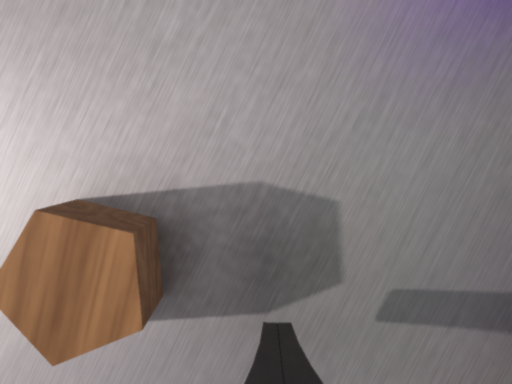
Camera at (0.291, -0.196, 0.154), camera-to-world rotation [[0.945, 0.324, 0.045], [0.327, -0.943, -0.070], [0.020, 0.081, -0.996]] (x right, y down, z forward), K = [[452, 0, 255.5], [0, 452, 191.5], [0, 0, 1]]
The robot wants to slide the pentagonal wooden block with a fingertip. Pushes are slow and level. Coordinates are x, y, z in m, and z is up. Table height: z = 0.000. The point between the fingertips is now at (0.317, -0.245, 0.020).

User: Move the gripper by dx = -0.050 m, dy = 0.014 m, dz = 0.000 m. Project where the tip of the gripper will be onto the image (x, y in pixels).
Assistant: (132, 239)

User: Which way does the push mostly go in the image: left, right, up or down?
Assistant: left

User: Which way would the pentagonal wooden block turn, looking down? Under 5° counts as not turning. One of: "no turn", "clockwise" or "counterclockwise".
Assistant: counterclockwise
